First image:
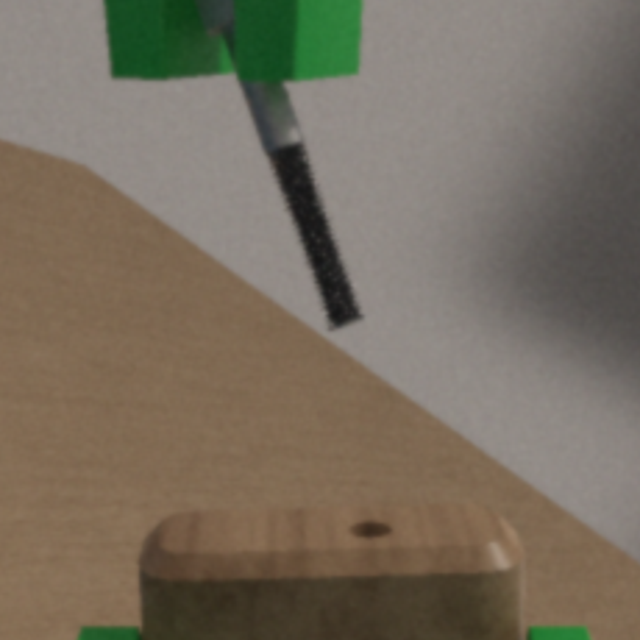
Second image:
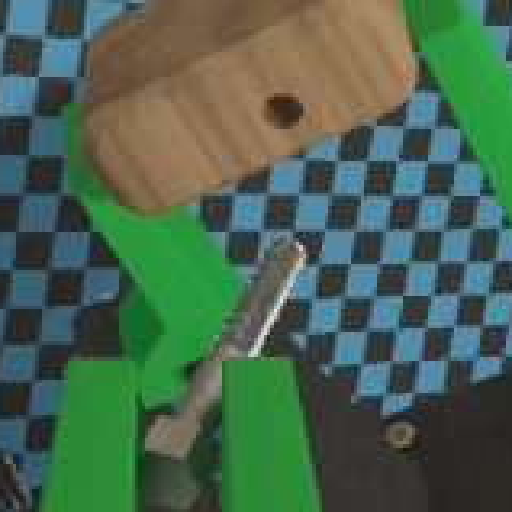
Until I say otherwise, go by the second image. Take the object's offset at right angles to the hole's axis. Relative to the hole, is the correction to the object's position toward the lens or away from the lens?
Toward the lens
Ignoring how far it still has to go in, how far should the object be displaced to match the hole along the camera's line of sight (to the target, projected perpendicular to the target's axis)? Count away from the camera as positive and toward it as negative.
-3.0 mm
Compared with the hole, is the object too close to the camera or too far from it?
Too far
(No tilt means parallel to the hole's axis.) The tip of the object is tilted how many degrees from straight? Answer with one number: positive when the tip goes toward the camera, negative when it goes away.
-3°
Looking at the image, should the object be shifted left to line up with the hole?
No
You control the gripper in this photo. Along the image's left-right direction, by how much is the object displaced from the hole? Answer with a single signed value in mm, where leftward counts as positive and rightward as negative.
+1.0 mm
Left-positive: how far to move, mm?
-1.0 mm
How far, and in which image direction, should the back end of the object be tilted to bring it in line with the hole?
21° to the right
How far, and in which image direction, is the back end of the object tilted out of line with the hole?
21° to the left
